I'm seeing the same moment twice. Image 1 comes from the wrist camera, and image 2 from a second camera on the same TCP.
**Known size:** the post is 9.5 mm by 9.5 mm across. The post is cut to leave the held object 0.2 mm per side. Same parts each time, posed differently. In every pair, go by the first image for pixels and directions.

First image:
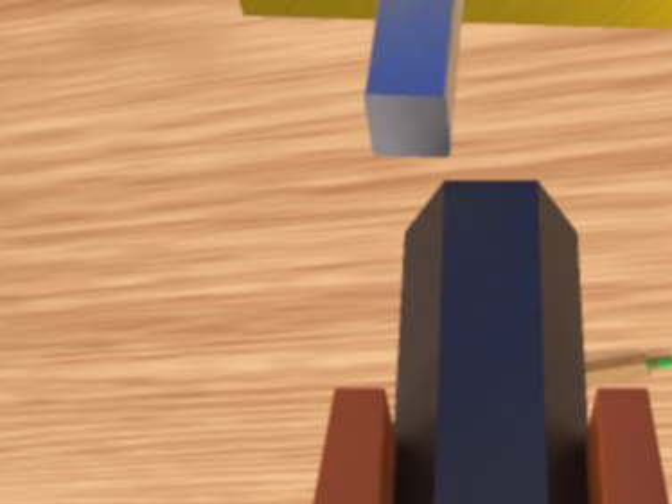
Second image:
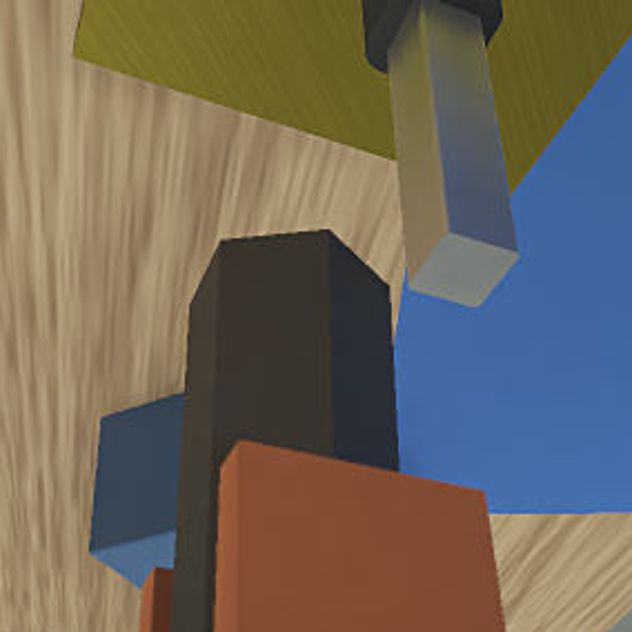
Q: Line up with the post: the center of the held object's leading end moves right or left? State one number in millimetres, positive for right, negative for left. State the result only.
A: -11
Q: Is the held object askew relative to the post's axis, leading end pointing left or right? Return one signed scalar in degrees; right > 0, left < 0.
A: -3
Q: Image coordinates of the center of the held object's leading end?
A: [491, 230]

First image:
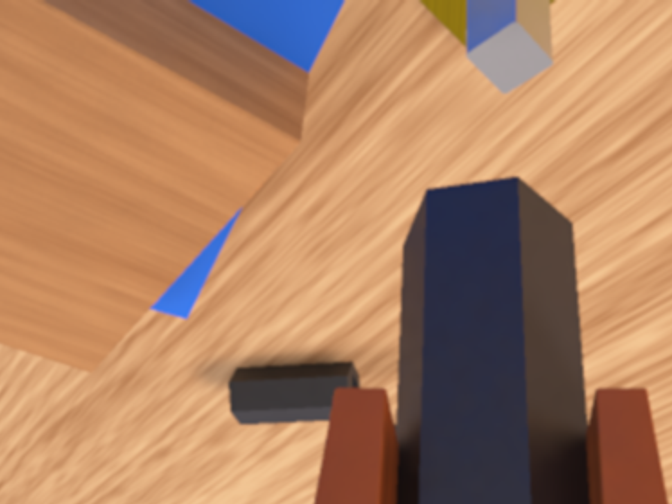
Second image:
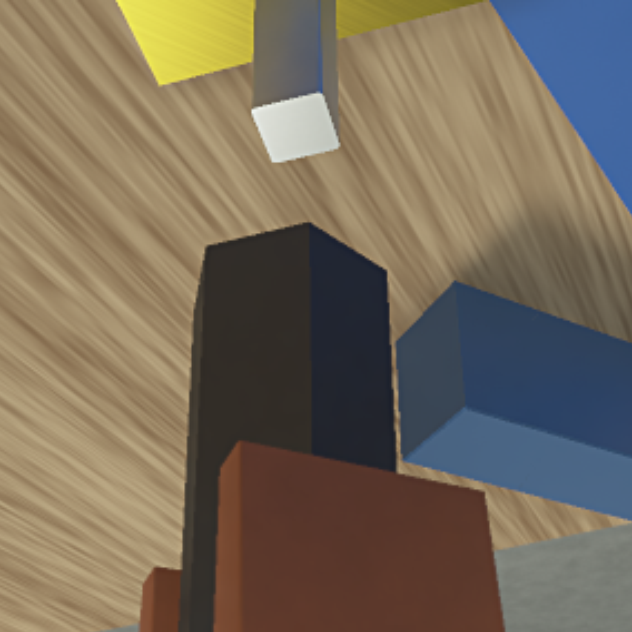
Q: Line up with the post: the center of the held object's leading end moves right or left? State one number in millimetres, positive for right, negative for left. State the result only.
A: 4
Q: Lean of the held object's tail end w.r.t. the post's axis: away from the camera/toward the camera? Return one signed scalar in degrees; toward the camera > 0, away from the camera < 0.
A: 0
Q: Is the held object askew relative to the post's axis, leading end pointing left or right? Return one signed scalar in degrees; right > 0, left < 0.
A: -1
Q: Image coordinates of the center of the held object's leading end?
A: [486, 232]
